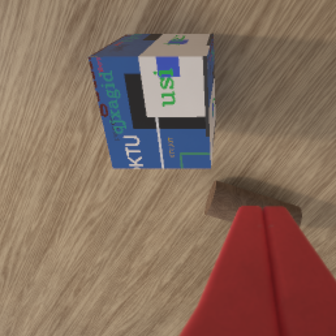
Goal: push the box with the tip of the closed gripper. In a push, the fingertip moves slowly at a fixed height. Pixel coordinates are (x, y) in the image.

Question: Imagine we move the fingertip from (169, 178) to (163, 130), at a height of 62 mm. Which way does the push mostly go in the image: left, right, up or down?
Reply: up

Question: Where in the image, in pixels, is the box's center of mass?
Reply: (165, 97)

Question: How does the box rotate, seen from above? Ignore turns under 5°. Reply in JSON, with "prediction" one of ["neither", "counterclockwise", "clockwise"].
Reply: {"prediction": "neither"}
